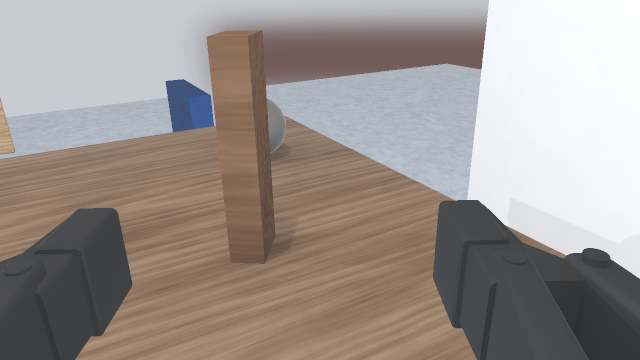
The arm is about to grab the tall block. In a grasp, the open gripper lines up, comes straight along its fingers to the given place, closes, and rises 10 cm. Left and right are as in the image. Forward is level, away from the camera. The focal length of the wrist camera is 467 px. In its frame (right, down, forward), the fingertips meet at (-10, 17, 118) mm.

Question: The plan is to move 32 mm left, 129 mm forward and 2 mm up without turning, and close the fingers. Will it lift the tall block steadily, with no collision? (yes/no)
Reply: no

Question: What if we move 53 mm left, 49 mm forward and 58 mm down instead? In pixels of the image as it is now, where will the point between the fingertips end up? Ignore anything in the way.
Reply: (164, 311)

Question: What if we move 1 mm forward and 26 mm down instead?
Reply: (285, 326)

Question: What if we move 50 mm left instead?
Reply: (83, 248)

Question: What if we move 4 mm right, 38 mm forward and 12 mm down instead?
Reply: (303, 217)
